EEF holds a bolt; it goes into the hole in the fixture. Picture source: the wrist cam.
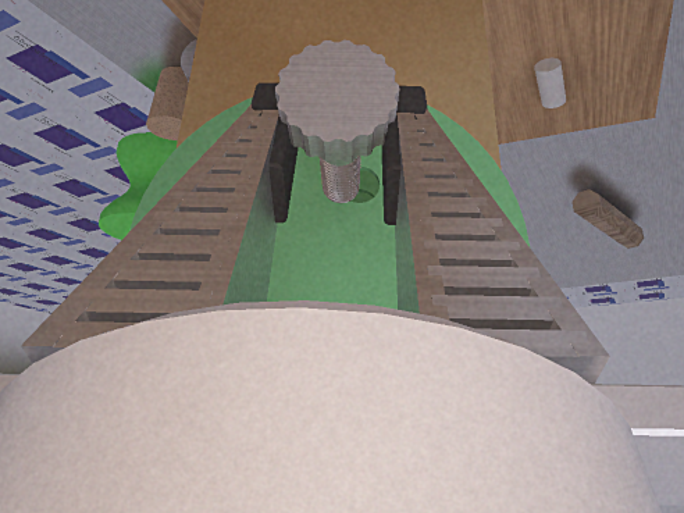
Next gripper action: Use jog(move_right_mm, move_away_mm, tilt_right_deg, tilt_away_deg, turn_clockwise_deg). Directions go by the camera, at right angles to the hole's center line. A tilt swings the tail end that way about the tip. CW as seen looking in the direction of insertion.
jog(4.9, 1.4, -1, 1, 0)
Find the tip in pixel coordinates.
x=341, y=187
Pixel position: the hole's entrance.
x=359, y=184
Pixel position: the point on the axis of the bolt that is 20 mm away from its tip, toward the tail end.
x=339, y=150
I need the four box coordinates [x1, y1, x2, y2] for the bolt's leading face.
[323, 171, 359, 203]
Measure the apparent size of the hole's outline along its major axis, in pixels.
41
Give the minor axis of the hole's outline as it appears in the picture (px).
36
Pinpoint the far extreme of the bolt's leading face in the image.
x=340, y=171
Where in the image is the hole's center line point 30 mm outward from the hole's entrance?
x=359, y=122
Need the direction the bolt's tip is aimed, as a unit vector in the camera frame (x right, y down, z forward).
[-0.02, 0.44, 0.90]
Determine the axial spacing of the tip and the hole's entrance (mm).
1.4
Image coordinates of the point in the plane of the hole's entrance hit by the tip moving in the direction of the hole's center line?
x=341, y=189
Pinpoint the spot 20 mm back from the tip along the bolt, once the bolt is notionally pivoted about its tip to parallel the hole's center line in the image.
x=338, y=148
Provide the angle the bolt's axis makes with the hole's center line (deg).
1
